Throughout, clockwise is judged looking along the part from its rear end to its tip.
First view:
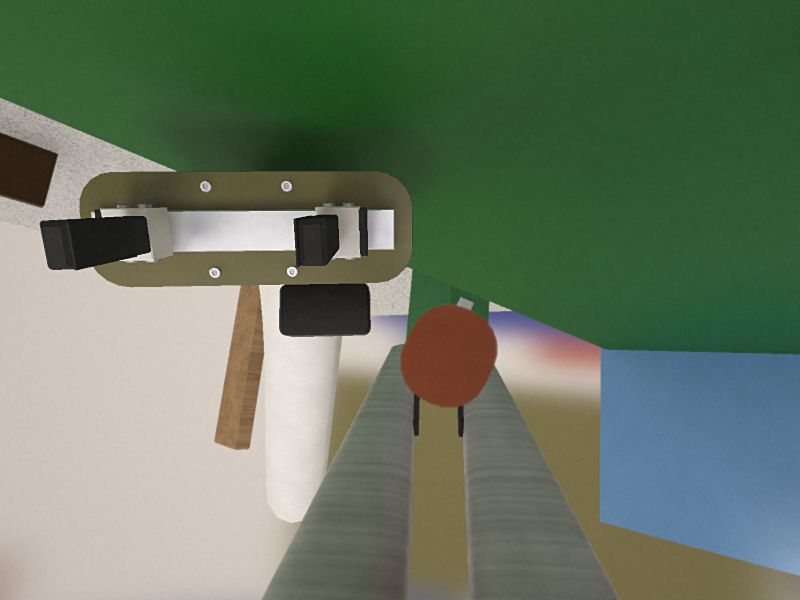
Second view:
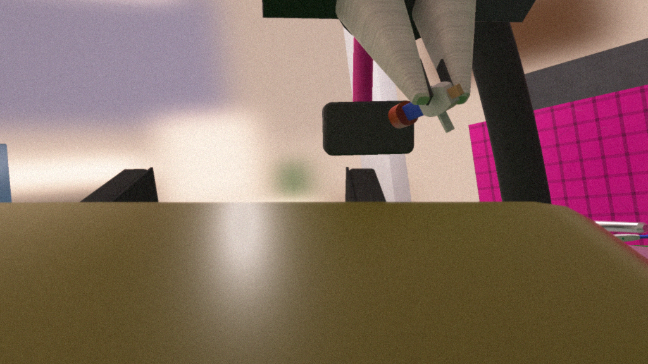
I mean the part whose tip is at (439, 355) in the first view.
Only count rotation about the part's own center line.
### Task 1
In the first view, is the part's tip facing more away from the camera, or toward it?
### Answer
Away
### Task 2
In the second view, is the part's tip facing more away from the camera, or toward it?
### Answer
Toward
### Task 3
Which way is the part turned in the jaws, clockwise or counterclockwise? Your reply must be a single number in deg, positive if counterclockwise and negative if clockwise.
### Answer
-26
